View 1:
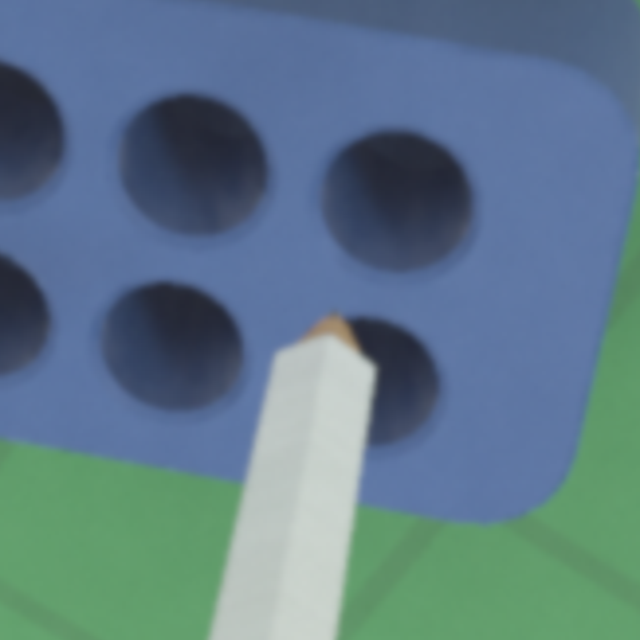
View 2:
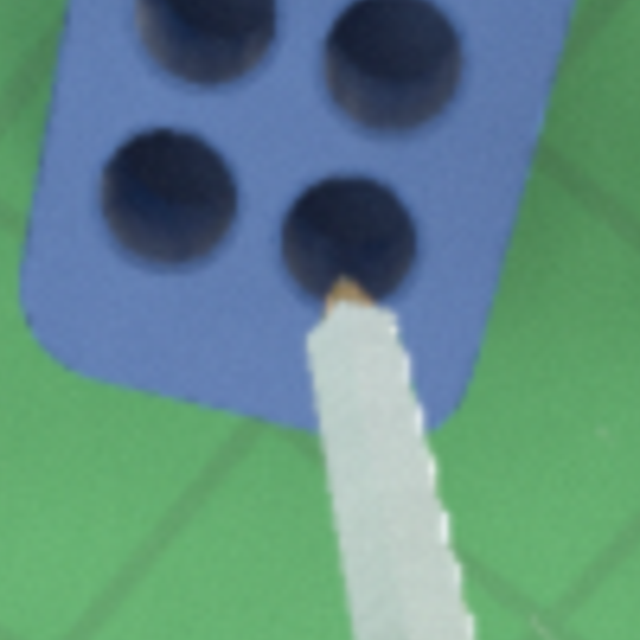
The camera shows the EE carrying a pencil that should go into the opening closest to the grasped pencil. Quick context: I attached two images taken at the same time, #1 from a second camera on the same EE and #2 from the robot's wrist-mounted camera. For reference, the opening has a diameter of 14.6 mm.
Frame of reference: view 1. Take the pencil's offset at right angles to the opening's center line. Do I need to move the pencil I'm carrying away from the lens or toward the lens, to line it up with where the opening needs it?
I need to move it toward the lens.

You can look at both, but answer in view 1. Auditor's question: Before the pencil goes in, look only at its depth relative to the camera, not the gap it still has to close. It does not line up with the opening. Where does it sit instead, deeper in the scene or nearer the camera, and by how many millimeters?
Deeper in the scene, 1 mm

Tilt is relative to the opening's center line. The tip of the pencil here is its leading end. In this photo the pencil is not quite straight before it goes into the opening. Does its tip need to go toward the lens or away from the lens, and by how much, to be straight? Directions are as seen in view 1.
Toward the lens, 7.0°

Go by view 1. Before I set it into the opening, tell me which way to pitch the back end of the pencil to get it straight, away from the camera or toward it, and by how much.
Away from the camera by 7.0°

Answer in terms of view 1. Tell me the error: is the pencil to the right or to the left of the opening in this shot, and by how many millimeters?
To the left, 3 millimeters

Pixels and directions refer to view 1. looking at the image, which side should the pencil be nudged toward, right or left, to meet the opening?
right

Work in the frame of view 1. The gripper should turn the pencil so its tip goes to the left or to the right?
So the tip goes to the right.

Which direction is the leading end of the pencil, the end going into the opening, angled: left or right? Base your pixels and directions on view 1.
left
